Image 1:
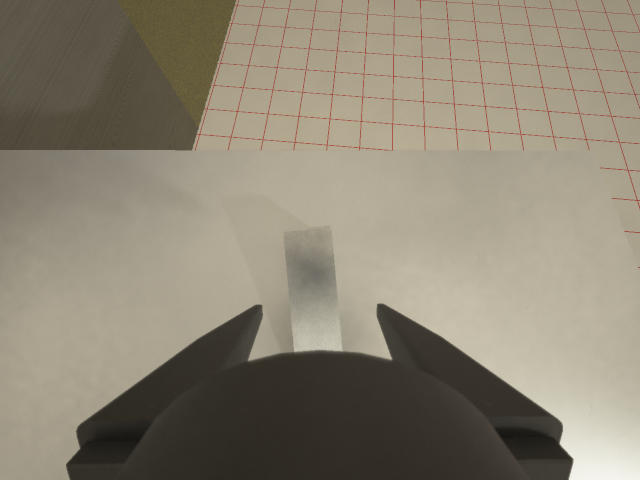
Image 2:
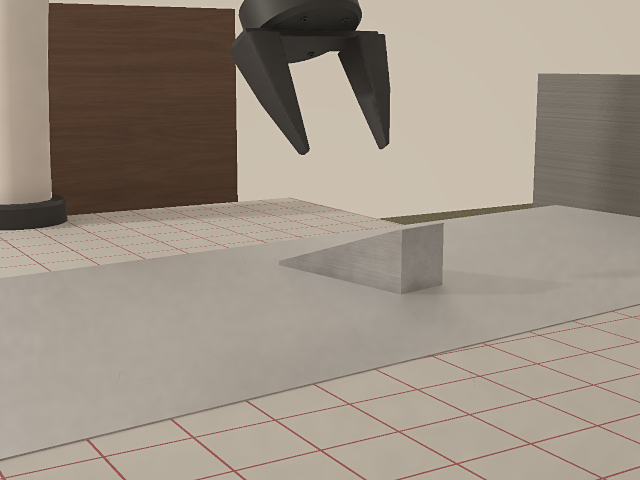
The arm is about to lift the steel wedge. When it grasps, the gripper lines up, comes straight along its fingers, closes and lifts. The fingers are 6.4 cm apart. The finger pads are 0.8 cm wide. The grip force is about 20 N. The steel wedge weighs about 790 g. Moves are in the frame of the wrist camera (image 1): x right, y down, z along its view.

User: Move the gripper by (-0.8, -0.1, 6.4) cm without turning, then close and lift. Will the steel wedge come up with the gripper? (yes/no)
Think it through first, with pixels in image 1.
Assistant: Open fingertips: (270, 287) and (349, 287)
Their height above the table: 2.3 cm
Way in: clear.
The fingers overlap it by 0.4 cm from their tips.
Width at the pads: 3.9 cm
Once gripped, the pads press on it head-on.
Weight: about 790 g
Center of mass: (312, 284)
The pads can hold that.
Answer: yes
